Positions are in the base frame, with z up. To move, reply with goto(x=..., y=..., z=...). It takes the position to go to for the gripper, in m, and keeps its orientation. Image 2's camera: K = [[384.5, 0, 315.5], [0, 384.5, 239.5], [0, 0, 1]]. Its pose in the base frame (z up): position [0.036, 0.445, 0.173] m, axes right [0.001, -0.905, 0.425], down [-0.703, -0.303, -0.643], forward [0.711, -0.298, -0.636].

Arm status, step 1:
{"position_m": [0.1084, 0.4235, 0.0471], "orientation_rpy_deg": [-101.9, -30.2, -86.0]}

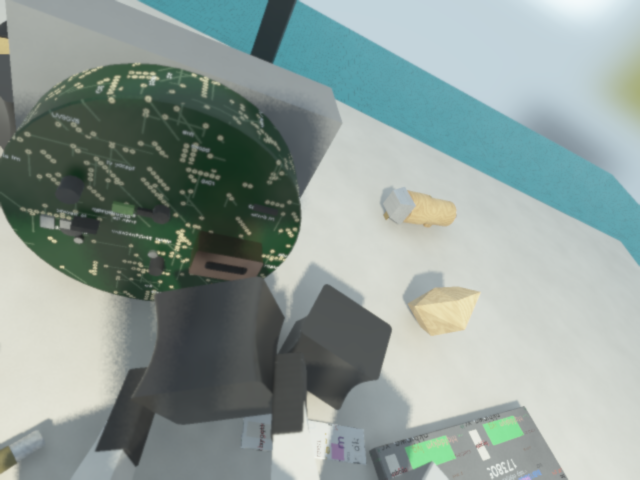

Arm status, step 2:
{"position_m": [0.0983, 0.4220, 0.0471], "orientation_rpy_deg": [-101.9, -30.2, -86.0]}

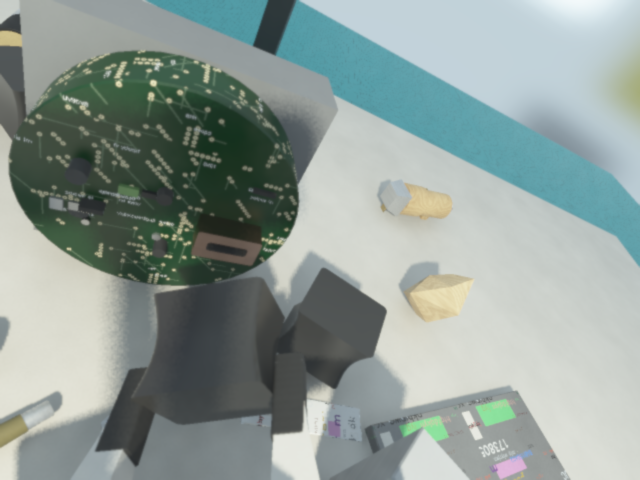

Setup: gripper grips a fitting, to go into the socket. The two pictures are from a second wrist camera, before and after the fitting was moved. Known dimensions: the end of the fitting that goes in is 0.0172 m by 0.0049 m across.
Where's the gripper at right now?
[0.0983, 0.4220, 0.0471]
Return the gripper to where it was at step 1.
goto(x=0.1084, y=0.4235, z=0.0471)
